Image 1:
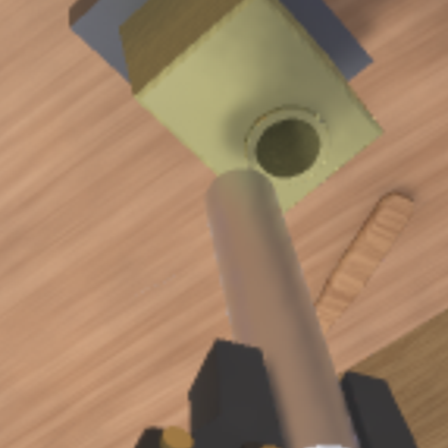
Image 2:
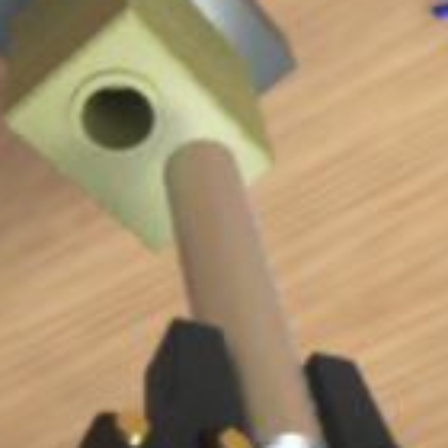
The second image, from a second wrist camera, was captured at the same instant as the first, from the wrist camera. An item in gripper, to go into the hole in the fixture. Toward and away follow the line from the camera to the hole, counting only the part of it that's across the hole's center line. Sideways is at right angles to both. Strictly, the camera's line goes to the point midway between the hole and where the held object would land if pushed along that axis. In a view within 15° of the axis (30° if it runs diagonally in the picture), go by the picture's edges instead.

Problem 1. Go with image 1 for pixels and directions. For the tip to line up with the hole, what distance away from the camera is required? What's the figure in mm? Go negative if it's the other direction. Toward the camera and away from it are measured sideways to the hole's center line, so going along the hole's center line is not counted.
6.7

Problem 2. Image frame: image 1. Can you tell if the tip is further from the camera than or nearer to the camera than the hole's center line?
Nearer

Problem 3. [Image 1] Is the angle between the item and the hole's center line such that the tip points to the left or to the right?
Right

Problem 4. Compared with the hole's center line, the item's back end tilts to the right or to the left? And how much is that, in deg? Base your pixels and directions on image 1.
Left, 2.8 deg

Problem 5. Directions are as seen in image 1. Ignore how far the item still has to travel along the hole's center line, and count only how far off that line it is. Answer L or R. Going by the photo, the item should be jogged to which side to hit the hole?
R

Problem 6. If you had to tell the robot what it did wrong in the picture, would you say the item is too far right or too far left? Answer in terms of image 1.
I'd say it's too far left.

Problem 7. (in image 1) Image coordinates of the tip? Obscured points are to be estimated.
[239, 196]

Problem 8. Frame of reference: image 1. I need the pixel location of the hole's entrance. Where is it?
[288, 148]

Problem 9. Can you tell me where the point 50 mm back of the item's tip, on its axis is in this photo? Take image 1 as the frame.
[276, 332]

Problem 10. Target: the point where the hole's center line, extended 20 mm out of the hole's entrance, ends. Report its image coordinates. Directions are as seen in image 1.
[307, 186]

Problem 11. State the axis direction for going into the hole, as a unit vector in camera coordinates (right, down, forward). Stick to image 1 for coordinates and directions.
[-0.21, -0.65, 0.73]

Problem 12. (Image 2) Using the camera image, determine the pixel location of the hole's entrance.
[117, 118]

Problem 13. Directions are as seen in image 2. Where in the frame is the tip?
[200, 169]

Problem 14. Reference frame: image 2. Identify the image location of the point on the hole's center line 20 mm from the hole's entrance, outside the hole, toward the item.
[120, 164]

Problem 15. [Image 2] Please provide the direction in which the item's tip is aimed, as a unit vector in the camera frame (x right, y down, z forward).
[-0.15, -0.67, 0.73]

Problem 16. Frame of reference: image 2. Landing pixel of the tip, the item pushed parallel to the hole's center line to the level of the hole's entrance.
[191, 117]

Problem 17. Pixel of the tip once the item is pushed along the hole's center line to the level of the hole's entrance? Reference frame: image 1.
[222, 153]
